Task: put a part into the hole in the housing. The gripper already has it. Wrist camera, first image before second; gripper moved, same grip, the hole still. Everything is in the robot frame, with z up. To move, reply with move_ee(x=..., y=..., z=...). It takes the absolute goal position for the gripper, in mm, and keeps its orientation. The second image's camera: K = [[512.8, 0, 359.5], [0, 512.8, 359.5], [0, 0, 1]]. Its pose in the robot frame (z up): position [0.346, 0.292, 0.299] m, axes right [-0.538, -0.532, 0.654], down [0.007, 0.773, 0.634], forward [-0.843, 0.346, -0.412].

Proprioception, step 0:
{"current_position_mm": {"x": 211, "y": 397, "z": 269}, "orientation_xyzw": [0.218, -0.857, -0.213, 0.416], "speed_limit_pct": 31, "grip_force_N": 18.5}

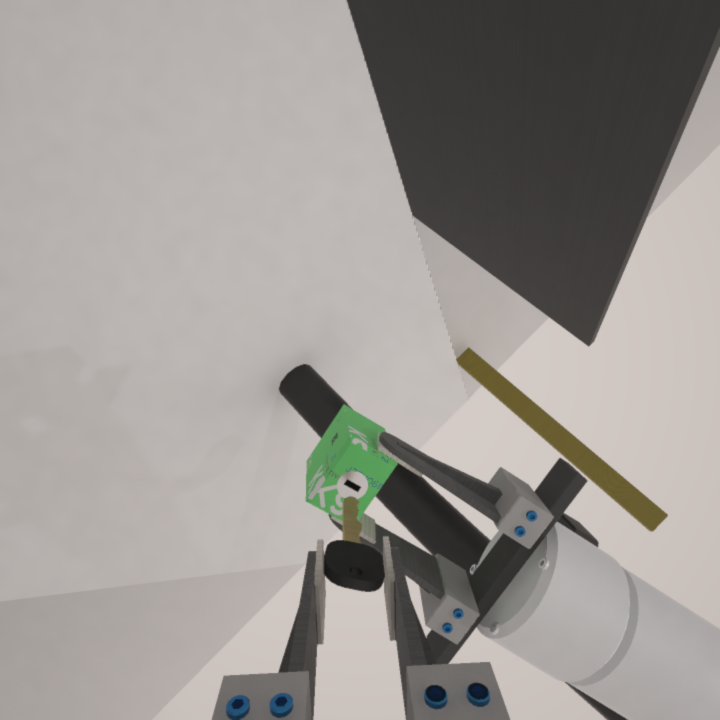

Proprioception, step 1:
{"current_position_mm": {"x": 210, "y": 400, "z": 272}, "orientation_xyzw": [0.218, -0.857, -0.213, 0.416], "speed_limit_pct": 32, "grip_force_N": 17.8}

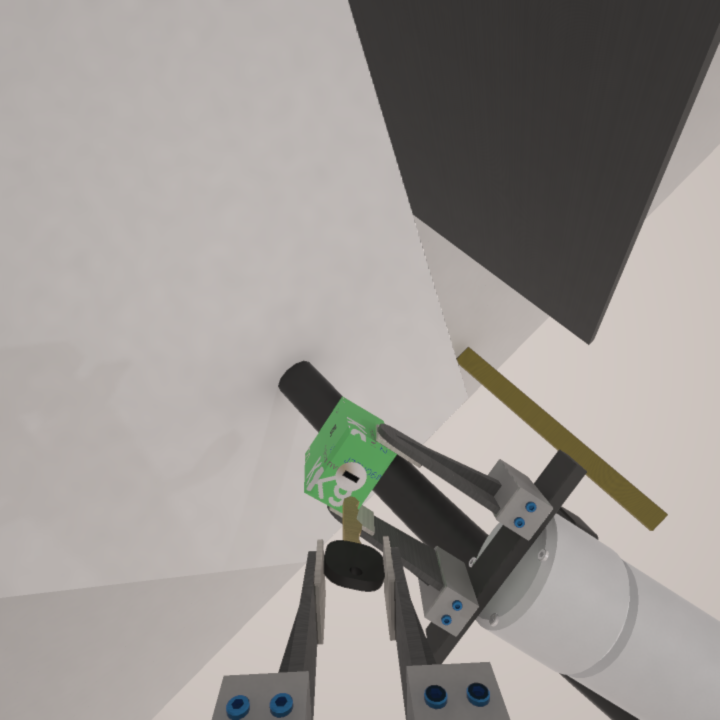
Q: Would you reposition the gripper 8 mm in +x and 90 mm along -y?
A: move_ee(x=218, y=310, z=272)
